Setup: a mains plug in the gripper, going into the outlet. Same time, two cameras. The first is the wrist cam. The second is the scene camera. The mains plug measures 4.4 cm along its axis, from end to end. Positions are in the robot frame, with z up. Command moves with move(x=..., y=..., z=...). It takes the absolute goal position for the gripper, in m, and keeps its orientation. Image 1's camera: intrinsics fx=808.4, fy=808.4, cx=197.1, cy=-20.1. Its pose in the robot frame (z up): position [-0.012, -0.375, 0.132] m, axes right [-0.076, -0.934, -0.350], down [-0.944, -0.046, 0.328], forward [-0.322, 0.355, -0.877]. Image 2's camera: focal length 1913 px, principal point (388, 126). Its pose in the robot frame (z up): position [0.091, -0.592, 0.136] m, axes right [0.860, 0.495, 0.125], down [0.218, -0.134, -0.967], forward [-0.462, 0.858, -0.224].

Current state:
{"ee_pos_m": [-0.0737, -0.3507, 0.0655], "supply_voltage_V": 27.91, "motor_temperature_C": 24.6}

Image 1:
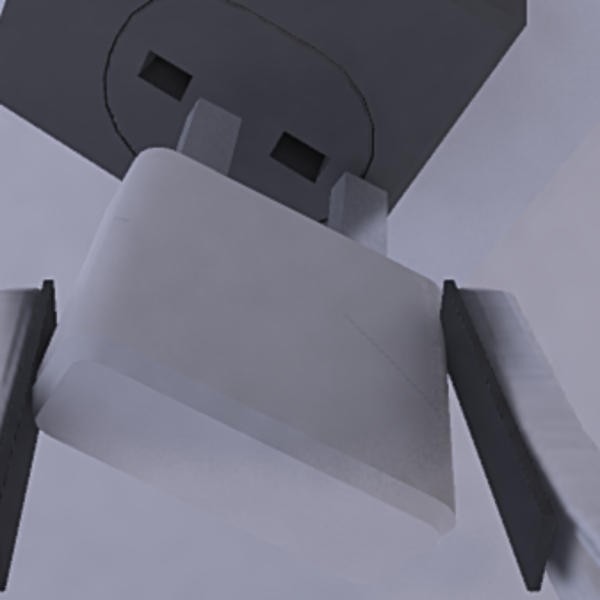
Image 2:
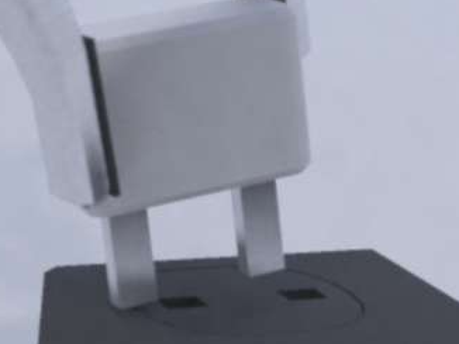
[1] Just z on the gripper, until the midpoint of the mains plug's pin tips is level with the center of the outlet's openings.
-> move(x=-0.0737, y=-0.3507, z=0.0625)
